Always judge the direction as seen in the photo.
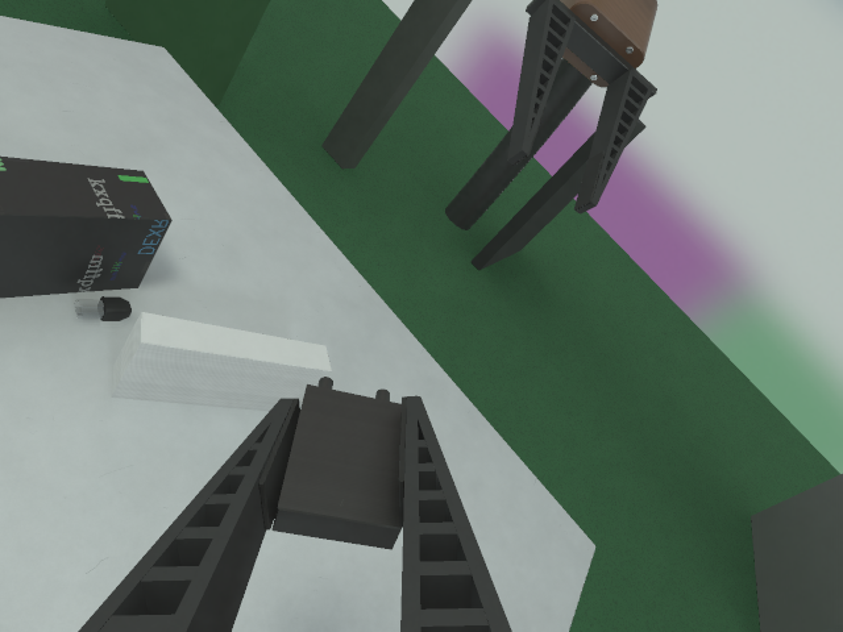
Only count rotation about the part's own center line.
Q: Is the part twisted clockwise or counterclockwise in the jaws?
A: clockwise
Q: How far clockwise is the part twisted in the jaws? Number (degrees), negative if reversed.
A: 17
